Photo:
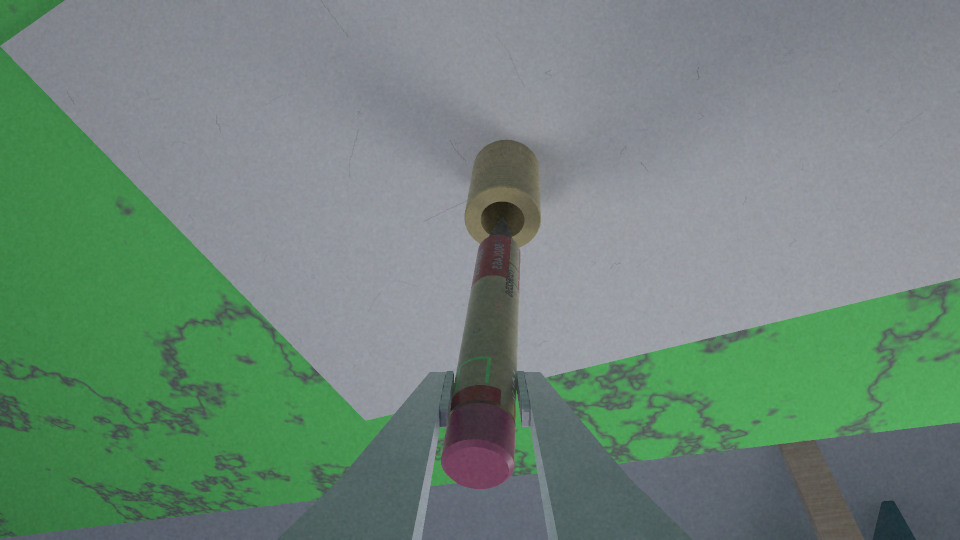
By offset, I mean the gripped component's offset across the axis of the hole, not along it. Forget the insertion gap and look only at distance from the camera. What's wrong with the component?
Too close to the camera.
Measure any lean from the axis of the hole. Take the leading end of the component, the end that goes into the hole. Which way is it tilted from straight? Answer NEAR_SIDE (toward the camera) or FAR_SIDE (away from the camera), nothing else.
FAR_SIDE
